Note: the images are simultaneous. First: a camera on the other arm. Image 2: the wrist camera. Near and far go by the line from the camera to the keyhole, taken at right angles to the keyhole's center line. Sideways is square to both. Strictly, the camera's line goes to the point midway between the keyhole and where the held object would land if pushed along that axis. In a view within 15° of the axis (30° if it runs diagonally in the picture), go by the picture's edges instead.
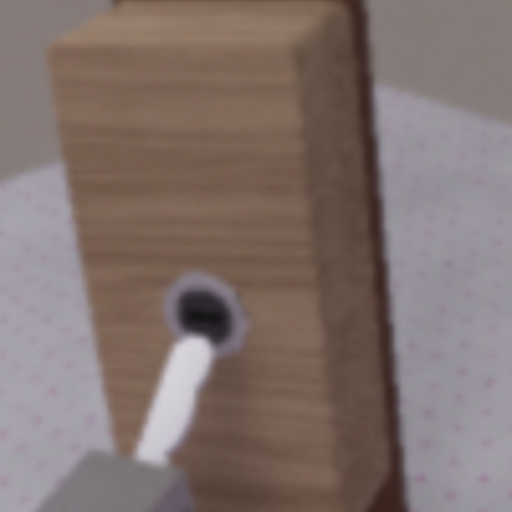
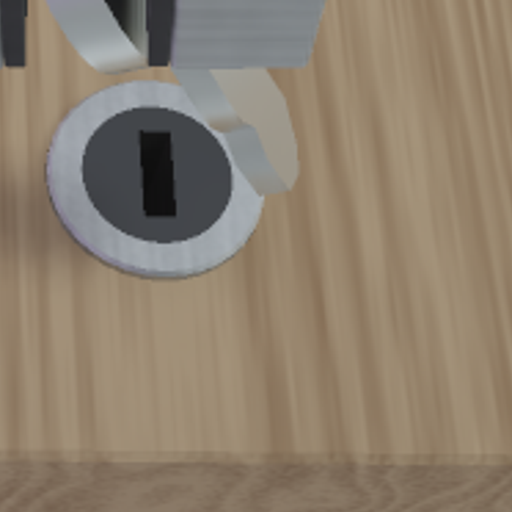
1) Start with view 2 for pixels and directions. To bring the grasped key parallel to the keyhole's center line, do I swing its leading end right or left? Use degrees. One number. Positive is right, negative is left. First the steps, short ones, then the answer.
Leading end at (282, 162)
10 mm back along its center line: (246, 110)
If it were straight, that would be at (311, 104)
The difference has a component of 57.7 px left
At about 12.34 px/mm, that's 57.7 / 12.34 = 4.7 mm
Its tail end leans asin(4.7 / 10) = 28° that way, so its leading end points right
=> -28
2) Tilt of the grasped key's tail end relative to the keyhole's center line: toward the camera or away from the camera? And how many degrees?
toward, 14°
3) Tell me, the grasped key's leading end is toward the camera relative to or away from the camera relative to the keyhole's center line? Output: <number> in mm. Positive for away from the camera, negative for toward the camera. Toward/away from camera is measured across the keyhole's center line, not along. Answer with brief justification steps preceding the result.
View 2: leading end at (282, 162), keyhole at (157, 173)
View 1: leading end at (199, 340), keyhole at (204, 317)
Let g be the gap along the axis, d the offset away from view 2's camera, and s the offset to the right in view 2
s ≈ 10.0 mm
In view 2 it looks 4.8 mm out along the axis: 0.5 g + 0.86 d - 0.04 s = 4.8
In view 1 it looks 2.7 mm across the axis (right is positive): -0.94 d - 0.33 s = 2.7
Solving: g = 21.4 mm, d = -6.4 mm
=> -6.4
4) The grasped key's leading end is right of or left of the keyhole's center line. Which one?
right
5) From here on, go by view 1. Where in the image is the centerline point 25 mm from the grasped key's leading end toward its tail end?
(163, 443)
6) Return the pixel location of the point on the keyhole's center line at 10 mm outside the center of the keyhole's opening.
(185, 337)
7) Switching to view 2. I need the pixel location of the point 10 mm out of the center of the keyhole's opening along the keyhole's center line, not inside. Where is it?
(177, 122)
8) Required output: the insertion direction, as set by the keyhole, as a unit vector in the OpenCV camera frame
[-0.16, 0.48, 0.86]
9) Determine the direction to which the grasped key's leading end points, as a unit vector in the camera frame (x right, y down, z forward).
[0.37, 0.43, 0.82]
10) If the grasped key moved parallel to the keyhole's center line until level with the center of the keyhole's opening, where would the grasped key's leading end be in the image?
(229, 270)
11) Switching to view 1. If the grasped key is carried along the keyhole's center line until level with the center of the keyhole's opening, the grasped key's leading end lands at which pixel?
(240, 296)
